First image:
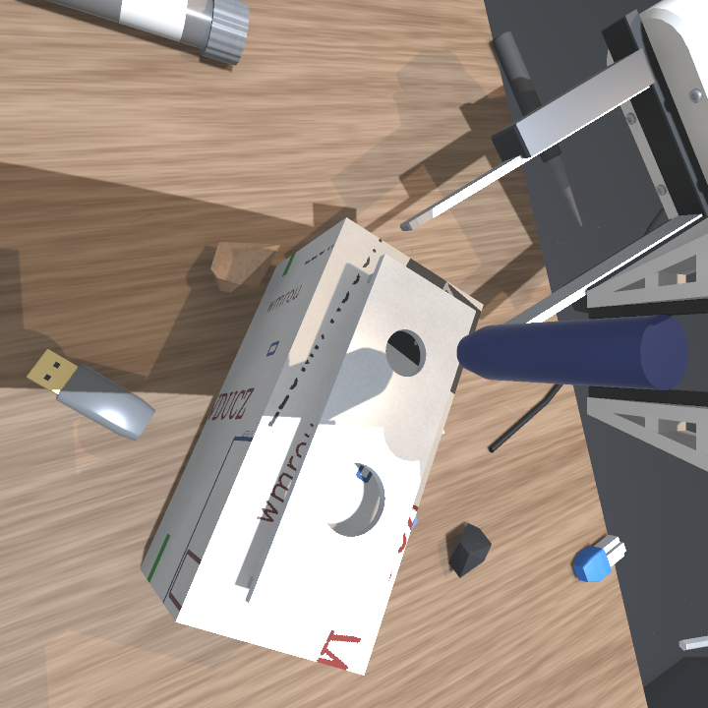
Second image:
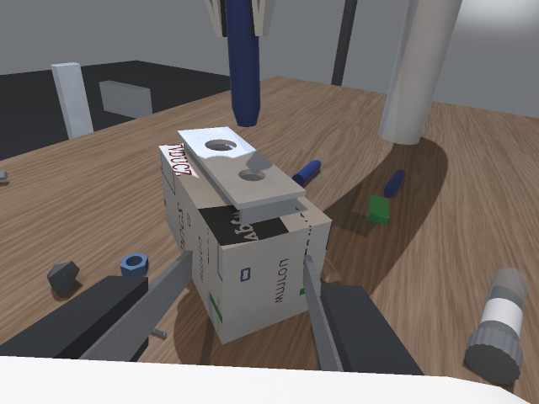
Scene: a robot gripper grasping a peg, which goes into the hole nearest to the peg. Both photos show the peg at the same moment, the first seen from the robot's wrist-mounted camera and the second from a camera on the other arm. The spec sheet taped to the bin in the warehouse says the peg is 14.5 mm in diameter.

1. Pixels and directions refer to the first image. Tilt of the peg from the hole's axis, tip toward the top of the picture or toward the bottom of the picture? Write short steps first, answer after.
Tip at (470, 352)
50 mm back along its center line: (628, 352)
If it were straight, that would be at (626, 325)
The difference has a component of 27.1 px toward the bottom of the picture
At about 4.92 px/mm, that's 27.1 / 4.92 = 5.5 mm
Its tail end leans asin(5.5 / 50) = 6° that way, so its tip points toward the top of the picture
Answer: up

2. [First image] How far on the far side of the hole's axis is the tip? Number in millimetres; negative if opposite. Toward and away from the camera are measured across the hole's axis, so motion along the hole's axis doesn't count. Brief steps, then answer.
The first image: tip at (470, 352), hole at (406, 353)
The second image: tip at (247, 124), hole at (251, 174)
Let g be the gap along the axis, d the offset away from the first image's camera, and s the offset downward in the first image
s ≈ 3.4 mm
In the first image it looks 17.5 mm out along the axis: 0.55 g + 0.84 d - 0.01 s = 17.5
In the second image it looks 25.7 mm out along the axis: 0.9 g - 0.39 d + 0.2 s = 25.7
Solving: g = 28.7 mm, d = 2.1 mm
Answer: +2.1
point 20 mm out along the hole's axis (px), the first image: (443, 345)
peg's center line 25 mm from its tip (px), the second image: (244, 72)
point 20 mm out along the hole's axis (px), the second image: (253, 141)
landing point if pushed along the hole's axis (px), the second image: (244, 174)
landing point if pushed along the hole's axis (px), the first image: (413, 362)

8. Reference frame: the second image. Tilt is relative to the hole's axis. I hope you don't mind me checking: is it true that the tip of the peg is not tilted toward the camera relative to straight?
No
